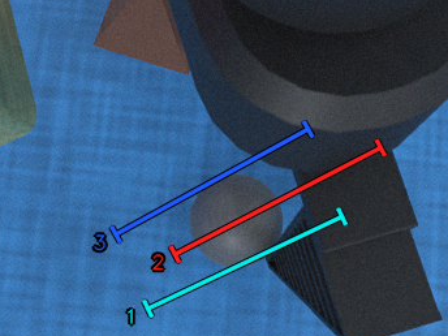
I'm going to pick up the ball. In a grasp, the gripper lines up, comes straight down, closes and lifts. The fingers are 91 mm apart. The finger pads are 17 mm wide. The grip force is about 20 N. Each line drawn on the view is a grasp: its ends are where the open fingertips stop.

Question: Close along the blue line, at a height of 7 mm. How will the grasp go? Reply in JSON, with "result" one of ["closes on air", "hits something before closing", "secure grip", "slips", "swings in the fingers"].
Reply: {"result": "slips"}
